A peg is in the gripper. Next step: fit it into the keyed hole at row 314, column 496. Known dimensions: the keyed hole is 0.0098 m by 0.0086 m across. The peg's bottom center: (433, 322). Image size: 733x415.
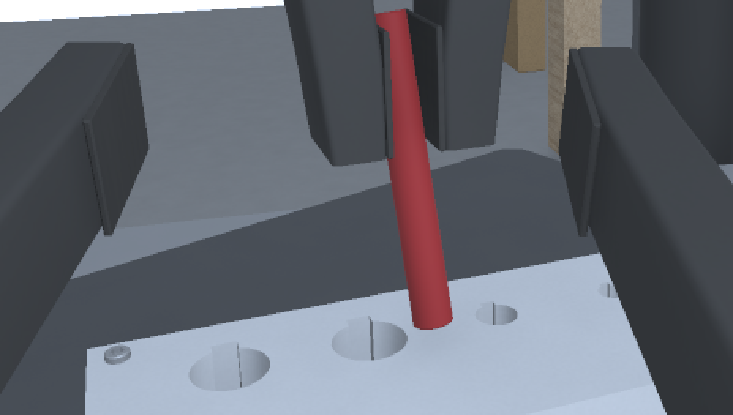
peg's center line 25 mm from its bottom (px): (413, 193)
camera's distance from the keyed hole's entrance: 19.4 cm
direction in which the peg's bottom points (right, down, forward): [0.15, 0.99, 0.07]
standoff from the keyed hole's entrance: 4.1 mm
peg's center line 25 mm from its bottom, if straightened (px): (429, 198)
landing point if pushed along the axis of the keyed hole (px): (433, 342)
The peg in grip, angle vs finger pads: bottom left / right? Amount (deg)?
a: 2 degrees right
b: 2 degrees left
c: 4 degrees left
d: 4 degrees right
d
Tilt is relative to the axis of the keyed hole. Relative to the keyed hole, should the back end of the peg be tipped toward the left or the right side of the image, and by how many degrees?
Toward the right side, 7 degrees
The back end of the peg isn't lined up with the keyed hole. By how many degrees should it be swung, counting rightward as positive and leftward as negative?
+7°
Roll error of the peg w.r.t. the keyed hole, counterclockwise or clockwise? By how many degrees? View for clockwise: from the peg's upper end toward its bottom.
0 degrees
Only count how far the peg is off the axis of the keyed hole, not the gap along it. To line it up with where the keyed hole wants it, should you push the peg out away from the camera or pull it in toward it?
Push out
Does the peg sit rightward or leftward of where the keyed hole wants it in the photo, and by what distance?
Leftward, 12.3 mm
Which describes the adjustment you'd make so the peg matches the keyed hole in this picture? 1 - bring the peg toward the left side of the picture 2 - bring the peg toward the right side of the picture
2
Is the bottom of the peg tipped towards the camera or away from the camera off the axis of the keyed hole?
towards
